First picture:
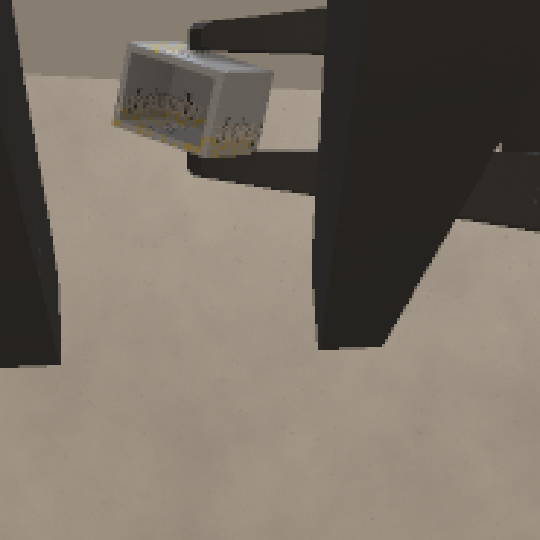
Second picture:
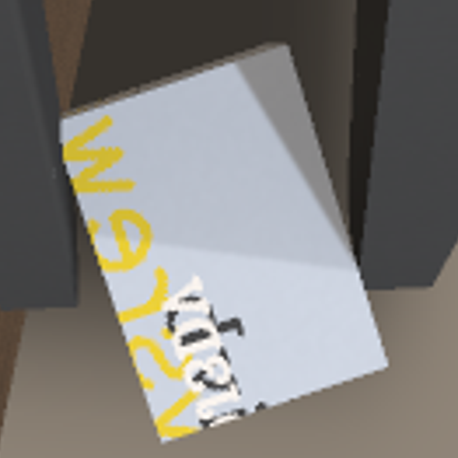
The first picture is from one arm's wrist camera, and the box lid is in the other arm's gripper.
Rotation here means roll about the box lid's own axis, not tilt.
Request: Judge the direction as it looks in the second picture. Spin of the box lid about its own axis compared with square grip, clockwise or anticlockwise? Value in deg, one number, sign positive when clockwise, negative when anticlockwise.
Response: -15
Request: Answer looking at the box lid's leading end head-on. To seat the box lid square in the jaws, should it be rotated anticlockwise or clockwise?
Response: anticlockwise
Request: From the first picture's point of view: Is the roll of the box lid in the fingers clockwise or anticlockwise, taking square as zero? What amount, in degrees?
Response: clockwise, 15 degrees
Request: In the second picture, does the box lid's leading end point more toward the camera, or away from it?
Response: away
